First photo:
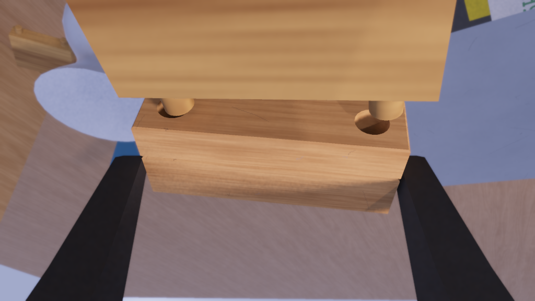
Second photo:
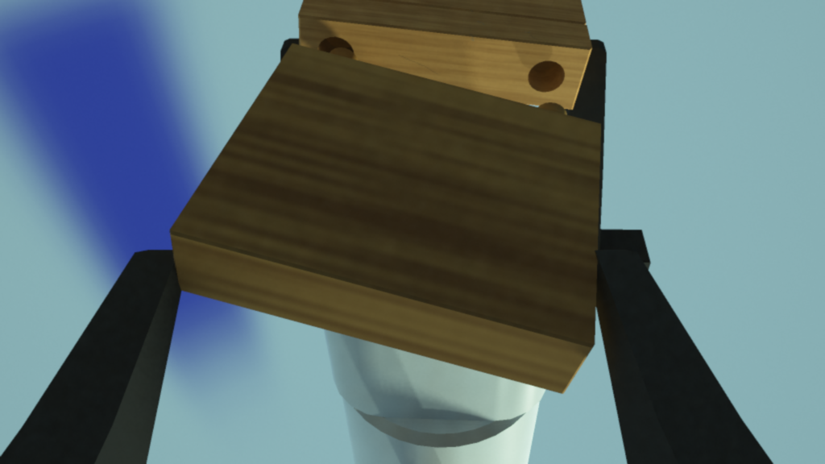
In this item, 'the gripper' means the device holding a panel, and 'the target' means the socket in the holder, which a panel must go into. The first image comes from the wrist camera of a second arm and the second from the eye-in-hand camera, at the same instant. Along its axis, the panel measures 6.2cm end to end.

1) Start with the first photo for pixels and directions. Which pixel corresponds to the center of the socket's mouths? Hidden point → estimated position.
(271, 113)
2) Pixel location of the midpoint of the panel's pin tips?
(277, 108)
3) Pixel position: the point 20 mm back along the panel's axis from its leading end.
(261, 26)
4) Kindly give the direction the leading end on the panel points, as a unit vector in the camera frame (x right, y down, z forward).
[0.15, 0.65, 0.74]
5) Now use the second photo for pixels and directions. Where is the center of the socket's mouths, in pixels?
(441, 65)
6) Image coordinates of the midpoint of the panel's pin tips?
(447, 87)
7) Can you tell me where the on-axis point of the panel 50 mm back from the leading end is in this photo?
(392, 260)
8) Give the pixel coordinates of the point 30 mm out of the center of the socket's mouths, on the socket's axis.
(436, 156)
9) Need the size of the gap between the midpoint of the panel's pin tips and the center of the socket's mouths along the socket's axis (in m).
0.0042 m
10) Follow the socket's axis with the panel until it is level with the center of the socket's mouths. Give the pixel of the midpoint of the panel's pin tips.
(447, 76)
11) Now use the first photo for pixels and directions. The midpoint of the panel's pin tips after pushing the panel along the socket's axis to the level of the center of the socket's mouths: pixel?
(277, 122)
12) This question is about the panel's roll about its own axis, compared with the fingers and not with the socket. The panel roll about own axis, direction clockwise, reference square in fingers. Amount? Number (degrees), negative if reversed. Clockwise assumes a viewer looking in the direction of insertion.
8
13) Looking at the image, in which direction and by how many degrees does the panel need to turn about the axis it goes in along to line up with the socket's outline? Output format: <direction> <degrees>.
counterclockwise 4
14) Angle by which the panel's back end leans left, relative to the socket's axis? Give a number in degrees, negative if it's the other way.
9
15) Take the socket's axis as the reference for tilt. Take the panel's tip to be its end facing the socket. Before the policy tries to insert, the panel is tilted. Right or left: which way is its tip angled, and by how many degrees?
Right, 9 degrees
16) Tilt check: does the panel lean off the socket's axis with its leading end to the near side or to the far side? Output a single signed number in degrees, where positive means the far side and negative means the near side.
-1
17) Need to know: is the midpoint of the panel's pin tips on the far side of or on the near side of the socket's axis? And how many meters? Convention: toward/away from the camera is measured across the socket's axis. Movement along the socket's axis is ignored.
Near side, 0.0027 m
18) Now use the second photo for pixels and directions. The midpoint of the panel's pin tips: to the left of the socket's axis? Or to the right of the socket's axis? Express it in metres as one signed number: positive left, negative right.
-0.0014
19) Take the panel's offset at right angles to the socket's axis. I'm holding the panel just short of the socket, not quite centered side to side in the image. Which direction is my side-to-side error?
Rightward.
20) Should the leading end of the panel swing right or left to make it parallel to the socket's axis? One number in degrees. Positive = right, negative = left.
-9
